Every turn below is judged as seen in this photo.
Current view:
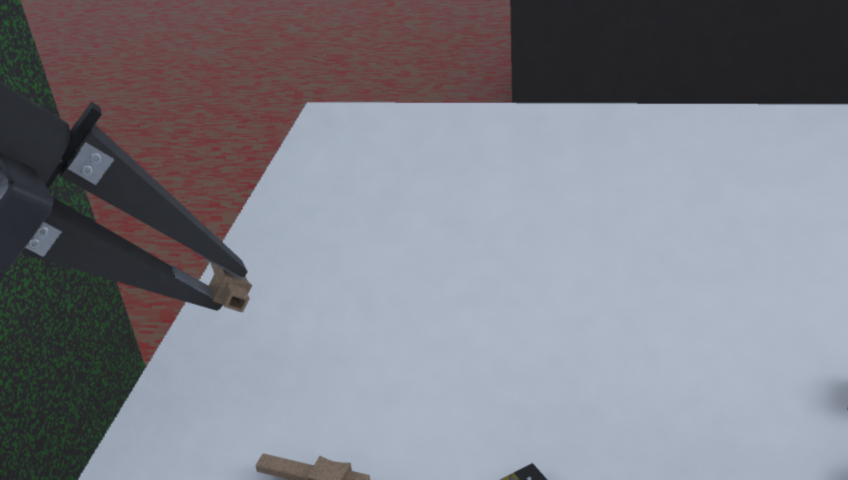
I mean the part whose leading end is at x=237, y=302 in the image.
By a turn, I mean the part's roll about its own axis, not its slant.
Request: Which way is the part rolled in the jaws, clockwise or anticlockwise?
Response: anticlockwise
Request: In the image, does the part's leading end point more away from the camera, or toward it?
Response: toward
